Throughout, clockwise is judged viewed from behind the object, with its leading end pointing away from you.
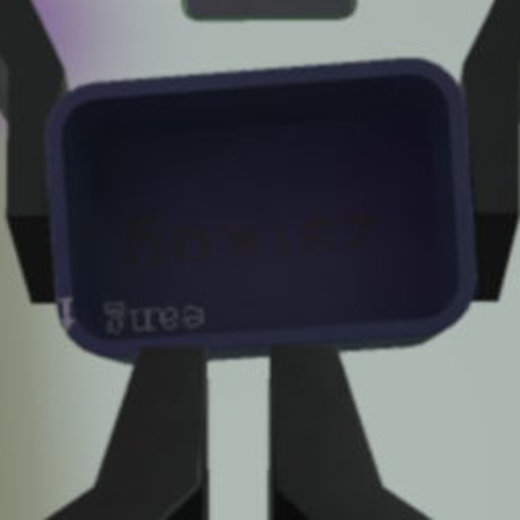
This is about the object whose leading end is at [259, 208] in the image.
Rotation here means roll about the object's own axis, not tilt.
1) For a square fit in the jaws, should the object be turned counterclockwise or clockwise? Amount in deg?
3.7 deg counterclockwise
